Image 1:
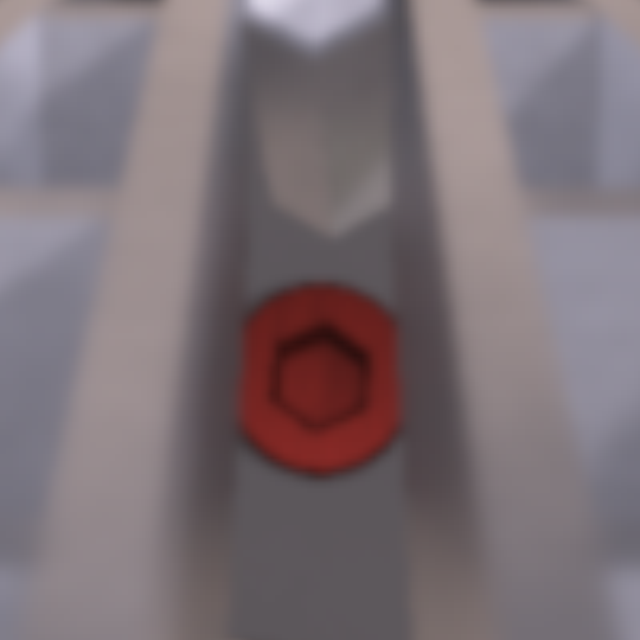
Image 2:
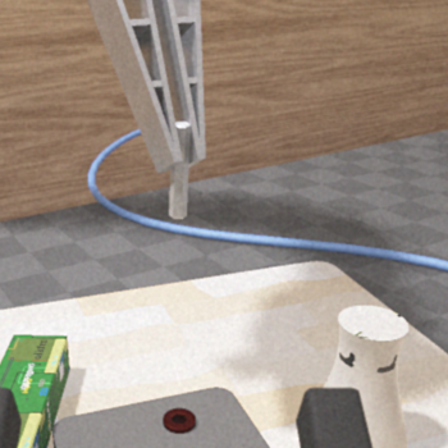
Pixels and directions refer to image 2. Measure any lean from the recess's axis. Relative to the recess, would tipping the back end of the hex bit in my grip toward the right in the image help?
No

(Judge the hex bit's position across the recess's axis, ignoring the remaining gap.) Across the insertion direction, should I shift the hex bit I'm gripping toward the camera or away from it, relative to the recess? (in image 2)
I should shift it toward the camera.

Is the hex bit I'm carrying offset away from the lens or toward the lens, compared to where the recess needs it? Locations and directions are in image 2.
It's offset away from the lens.

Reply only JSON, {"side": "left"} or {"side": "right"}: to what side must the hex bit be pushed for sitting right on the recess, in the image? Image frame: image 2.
{"side": "right"}

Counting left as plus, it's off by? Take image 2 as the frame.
1 mm

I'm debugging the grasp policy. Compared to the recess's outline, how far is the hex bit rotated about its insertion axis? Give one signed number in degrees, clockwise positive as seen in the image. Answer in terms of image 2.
-7°

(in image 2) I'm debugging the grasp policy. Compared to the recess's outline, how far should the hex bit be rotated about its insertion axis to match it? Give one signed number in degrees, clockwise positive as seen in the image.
7°
